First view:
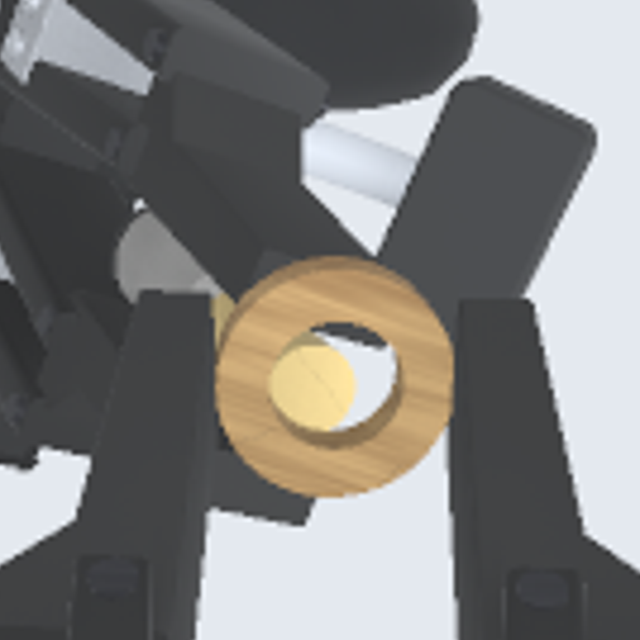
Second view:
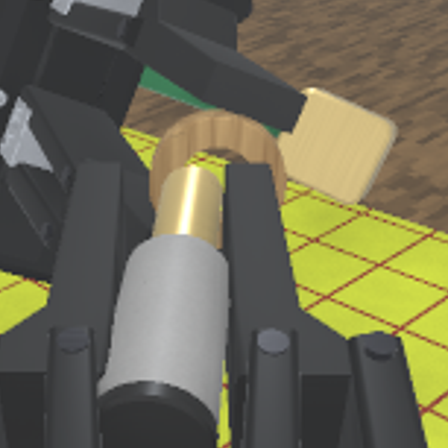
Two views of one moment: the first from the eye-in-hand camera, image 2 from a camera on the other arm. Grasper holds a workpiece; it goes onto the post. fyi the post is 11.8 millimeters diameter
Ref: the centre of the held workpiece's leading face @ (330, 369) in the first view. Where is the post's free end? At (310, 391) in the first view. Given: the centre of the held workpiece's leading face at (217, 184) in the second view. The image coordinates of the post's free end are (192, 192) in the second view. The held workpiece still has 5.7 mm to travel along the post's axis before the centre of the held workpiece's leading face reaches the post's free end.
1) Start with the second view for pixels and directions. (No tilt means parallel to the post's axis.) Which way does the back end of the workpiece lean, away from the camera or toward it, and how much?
Away from the camera, 13 degrees.

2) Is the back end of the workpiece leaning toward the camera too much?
No

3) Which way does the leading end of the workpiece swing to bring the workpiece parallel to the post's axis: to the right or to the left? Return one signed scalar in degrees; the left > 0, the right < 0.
3

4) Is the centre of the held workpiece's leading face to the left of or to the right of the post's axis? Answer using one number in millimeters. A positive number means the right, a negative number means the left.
4.6

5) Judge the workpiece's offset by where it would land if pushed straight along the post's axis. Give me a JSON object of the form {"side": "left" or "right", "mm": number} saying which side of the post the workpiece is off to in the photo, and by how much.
{"side": "right", "mm": 4.6}
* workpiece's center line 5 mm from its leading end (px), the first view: (335, 382)
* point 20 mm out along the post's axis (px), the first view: (370, 448)
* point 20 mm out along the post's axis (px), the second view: (200, 143)
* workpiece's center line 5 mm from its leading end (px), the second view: (217, 177)
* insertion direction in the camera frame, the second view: [-0.12, 0.56, -0.82]
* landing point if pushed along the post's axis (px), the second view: (215, 199)
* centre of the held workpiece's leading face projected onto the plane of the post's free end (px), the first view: (313, 354)

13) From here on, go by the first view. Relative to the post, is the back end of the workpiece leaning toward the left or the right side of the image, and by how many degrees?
Toward the left side, 13 degrees

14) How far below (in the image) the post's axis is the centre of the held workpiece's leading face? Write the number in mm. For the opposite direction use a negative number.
-4.6
